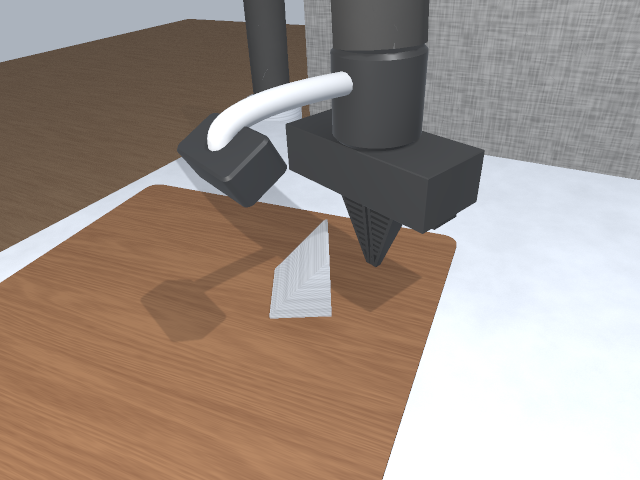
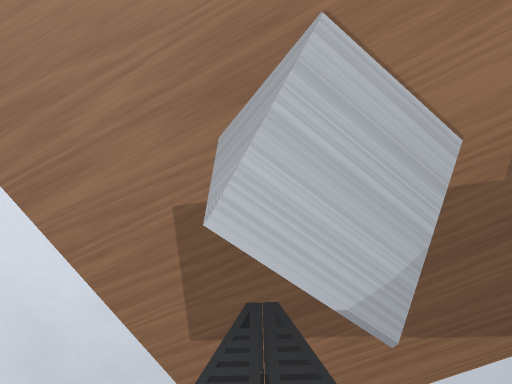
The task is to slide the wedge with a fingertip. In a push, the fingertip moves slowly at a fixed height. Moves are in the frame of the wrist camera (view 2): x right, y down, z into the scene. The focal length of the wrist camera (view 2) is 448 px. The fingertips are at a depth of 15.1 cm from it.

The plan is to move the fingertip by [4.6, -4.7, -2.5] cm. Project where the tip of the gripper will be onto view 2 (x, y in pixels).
[426, 164]

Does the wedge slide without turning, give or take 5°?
No
